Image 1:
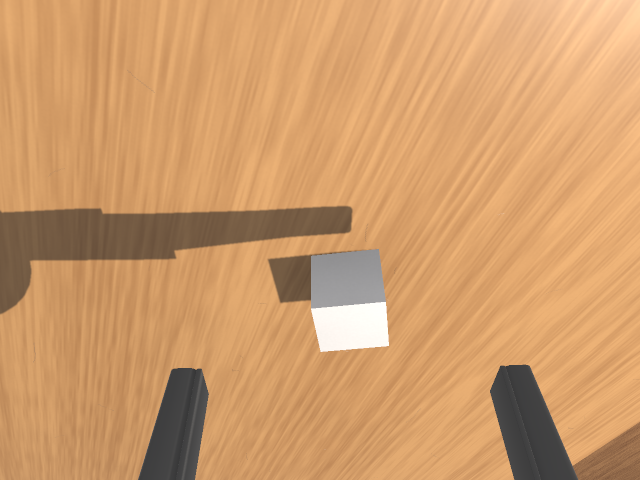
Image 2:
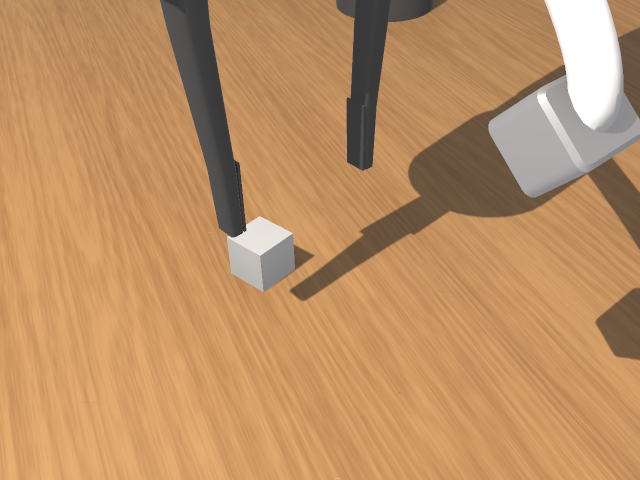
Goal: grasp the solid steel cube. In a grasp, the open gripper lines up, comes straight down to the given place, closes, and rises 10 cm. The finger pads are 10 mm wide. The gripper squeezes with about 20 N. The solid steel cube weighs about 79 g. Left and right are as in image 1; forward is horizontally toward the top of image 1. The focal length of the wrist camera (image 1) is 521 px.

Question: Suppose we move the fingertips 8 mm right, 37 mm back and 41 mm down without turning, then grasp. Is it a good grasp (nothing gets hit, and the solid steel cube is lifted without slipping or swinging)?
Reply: Yes

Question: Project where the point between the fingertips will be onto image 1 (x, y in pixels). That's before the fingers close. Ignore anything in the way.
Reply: (363, 329)

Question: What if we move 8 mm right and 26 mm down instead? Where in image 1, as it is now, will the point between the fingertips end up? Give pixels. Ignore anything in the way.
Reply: (376, 288)

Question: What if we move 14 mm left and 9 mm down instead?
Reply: (288, 346)

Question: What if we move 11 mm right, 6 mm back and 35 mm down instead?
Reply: (382, 277)

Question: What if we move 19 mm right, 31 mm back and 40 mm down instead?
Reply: (400, 319)

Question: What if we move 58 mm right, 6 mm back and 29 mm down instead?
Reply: (559, 296)

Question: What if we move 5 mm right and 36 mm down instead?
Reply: (363, 262)
